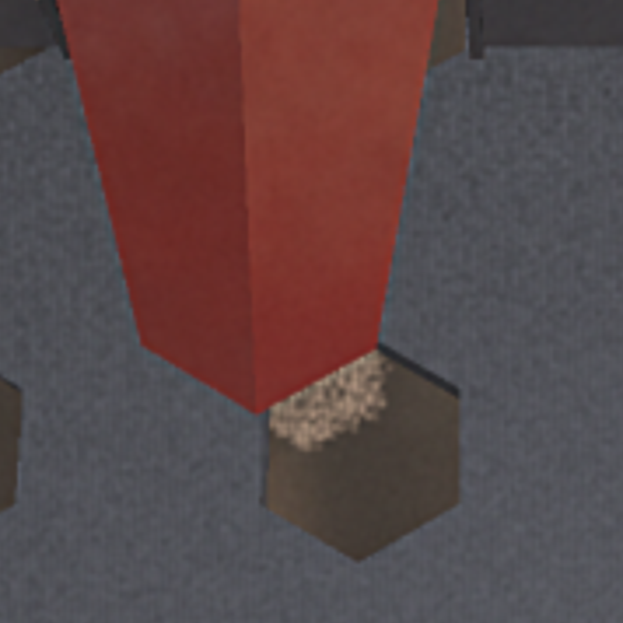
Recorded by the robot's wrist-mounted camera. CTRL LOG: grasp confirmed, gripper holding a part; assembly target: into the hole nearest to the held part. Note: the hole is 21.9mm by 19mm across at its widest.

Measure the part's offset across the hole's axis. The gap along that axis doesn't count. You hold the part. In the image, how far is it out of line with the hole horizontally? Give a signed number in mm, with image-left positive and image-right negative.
+2.1 mm
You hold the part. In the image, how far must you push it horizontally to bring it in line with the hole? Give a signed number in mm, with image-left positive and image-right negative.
-2.1 mm
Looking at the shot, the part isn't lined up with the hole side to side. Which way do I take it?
Right
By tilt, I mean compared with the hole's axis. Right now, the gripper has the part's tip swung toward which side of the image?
Left
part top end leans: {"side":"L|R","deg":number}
{"side":"R","deg":6}
